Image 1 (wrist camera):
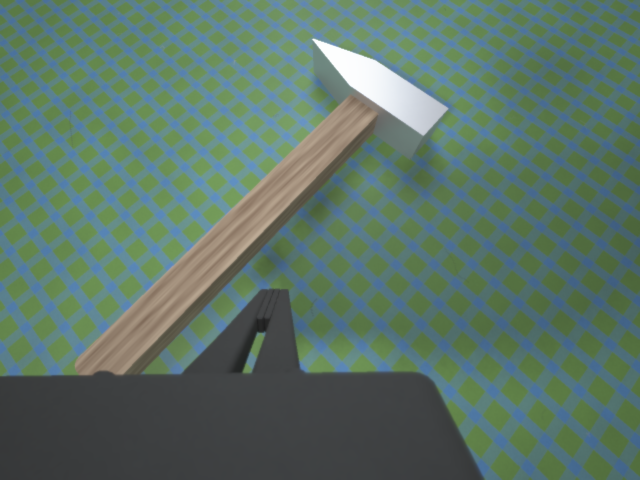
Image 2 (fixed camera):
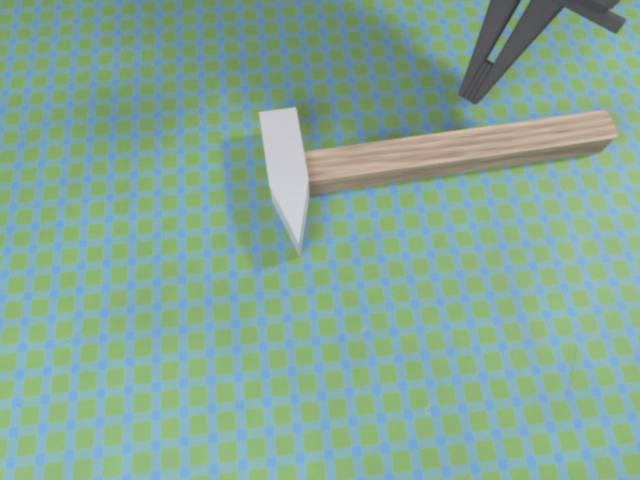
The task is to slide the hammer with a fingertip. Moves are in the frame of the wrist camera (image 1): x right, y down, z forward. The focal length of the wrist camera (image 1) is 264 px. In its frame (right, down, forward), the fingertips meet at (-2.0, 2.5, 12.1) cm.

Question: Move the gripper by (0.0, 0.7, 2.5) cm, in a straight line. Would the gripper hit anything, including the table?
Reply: Yes
